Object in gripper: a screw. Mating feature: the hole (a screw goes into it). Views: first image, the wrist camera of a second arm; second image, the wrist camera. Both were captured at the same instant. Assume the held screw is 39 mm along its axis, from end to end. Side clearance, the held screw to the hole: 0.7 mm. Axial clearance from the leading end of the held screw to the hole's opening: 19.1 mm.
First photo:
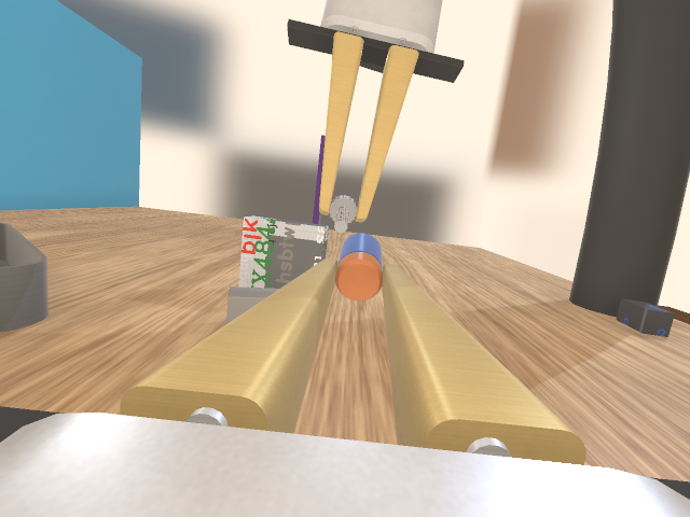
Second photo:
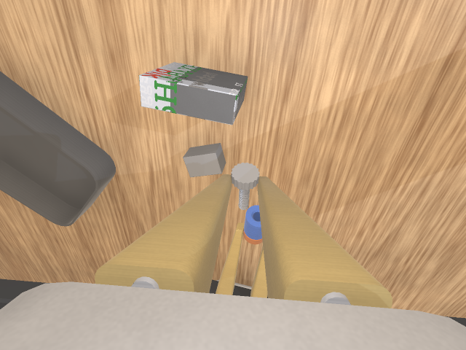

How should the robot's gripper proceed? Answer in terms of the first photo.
Swing the screw's back end 2.3 deg right, pivoting on its tip. Shift the screw 13.8 mm right and 5.2 mm away from the camera. Then push it straight in.
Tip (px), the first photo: (340, 227)
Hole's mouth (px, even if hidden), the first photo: (361, 251)
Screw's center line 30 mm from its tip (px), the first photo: (342, 212)
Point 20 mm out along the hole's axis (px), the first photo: (362, 238)
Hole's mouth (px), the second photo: (258, 215)
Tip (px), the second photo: (243, 206)
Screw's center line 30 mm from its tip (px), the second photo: (244, 181)
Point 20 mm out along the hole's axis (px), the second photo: (261, 202)
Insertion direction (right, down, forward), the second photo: [-0.04, 0.66, 0.75]
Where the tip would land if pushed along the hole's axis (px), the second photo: (241, 218)
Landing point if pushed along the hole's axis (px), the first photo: (337, 239)
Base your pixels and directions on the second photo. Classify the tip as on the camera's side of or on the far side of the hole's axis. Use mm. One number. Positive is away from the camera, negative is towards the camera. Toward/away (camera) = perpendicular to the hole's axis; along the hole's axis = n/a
-6.1
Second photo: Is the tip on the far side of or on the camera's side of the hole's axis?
Camera's side
